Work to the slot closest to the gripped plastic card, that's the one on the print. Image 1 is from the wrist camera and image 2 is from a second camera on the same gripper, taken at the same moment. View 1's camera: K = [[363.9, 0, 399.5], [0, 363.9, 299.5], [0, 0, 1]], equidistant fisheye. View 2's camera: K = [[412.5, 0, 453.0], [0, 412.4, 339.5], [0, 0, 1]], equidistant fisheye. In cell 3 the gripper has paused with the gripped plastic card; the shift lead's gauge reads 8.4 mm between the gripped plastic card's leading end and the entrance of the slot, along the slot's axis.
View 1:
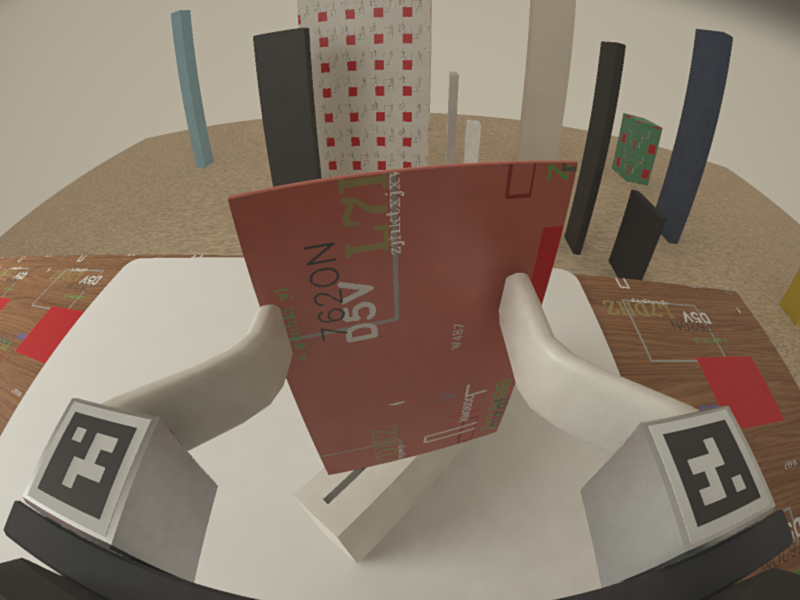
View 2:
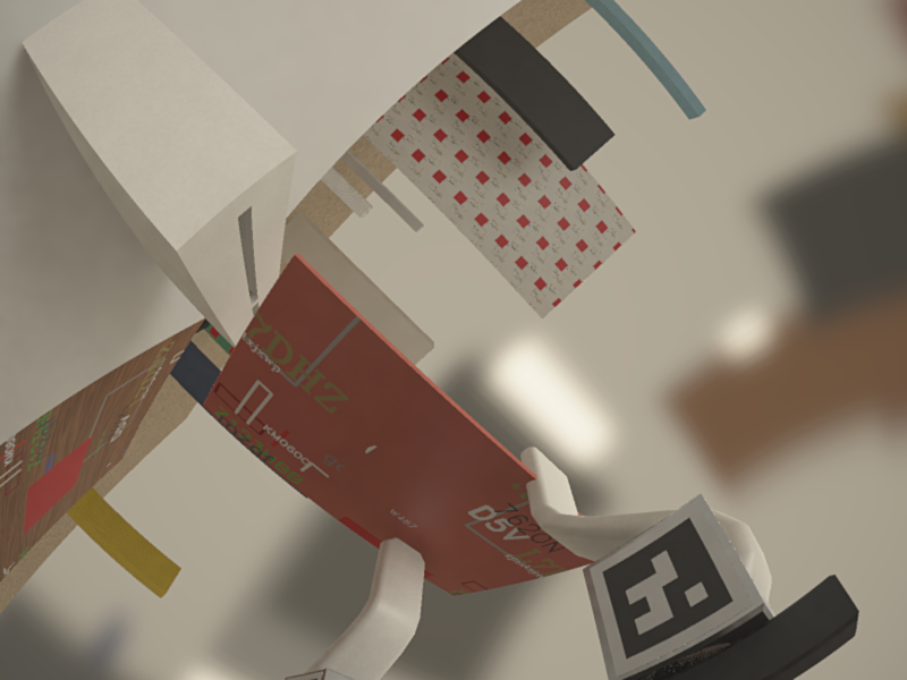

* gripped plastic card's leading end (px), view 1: (415, 454)
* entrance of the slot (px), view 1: (384, 445)
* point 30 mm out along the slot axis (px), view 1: (380, 395)
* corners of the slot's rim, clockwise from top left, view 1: (322, 499), (431, 392), (437, 395), (327, 504)
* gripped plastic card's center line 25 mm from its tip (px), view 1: (417, 412)
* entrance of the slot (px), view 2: (250, 271)
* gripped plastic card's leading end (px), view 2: (235, 346)
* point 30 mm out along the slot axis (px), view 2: (357, 375)
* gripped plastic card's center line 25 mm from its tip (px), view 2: (330, 433)
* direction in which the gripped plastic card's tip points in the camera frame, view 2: [-0.70, -0.68, -0.22]
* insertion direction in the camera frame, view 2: [-0.69, -0.69, -0.23]
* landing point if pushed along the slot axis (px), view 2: (206, 316)
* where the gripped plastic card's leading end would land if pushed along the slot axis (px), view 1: (414, 465)

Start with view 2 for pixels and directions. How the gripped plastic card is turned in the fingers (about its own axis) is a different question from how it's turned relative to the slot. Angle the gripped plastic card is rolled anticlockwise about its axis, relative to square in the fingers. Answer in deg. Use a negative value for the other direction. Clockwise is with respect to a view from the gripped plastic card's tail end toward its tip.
16

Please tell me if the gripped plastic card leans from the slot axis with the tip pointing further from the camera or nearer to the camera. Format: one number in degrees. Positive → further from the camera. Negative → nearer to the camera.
1

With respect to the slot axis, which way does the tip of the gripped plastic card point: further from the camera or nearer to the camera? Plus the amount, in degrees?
1 deg further

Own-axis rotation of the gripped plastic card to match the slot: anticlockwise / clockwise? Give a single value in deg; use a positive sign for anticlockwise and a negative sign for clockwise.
34

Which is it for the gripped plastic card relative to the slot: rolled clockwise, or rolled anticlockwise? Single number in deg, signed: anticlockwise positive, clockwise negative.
-34

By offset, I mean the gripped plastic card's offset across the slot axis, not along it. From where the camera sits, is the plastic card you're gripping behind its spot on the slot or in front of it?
In front

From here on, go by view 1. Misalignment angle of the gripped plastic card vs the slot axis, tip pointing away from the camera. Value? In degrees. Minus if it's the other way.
0
